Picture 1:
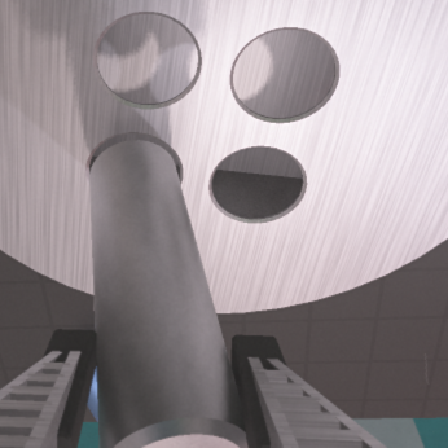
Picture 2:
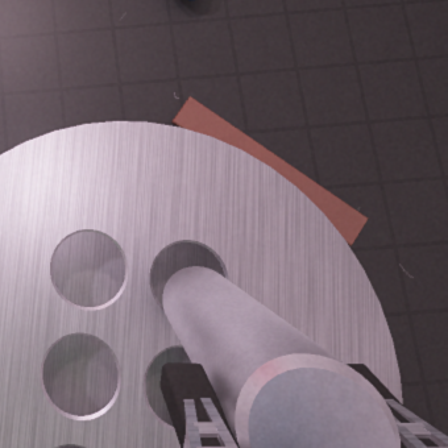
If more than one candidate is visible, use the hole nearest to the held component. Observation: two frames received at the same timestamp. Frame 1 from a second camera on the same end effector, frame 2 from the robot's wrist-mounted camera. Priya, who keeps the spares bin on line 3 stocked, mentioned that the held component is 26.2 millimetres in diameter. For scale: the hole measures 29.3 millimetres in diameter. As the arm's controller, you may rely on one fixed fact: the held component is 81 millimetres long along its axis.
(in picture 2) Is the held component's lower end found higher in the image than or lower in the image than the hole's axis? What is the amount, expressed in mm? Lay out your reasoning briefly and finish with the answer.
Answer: Tip at [198, 301], hole at [189, 280]
Gap along the axis ≈ 7.4 mm
Pushed straight in, it lands at [190, 295]
Its miss has a component of 15.4 px down in the image
Scale that way ≈ 2.65 px/mm
Offset = 15.4 / 2.65 = 5.8 mm
So: lower, 5.8 mm
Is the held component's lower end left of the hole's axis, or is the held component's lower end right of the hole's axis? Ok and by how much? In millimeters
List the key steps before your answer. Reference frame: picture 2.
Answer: Tip at [198, 301], hole at [189, 280]
Gap along the axis ≈ 7.4 mm
Pushed straight in, it lands at [190, 295]
Its miss has a component of 0.2 px right
Scale that way ≈ 2.55 px/mm
Offset = 0.2 / 2.55 = 0.1 mm
So: right, 0.1 mm
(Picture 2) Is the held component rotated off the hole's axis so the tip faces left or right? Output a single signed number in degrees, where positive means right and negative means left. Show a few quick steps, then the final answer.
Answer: Tip at [198, 301]
50 mm back along its center line: [250, 360]
If it were straight, that would be at [283, 360]
The difference has a component of 31.6 px left
At about 4.07 px/mm, that's 31.6 / 4.07 = 7.8 mm
Its back end leans asin(7.8 / 50) = 9° that way, so its tip points right
So: +9
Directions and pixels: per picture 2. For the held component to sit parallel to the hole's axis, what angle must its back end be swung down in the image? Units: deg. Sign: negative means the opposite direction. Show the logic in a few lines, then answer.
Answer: Tip at [198, 301]
50 mm back along its center line: [250, 360]
If it were straight, that would be at [283, 360]
The difference has a component of 0.7 px down in the image
At about 4.34 px/mm, that's 0.7 / 4.34 = 0.2 mm
Its back end leans asin(0.2 / 50) = 0° that way
So: 0
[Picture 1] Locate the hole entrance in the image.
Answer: [134, 173]
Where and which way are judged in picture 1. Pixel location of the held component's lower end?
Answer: [132, 173]
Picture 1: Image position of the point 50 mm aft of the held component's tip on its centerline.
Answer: [154, 316]
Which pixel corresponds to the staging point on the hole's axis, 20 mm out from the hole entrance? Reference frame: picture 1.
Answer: [130, 217]
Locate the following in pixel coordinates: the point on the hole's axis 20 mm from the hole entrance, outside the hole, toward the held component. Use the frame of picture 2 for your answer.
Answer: [212, 294]
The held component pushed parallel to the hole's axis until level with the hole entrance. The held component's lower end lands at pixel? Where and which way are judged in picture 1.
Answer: [134, 158]
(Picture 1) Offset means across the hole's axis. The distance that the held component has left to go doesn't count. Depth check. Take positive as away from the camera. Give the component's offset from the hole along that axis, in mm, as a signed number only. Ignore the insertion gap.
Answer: -5.8
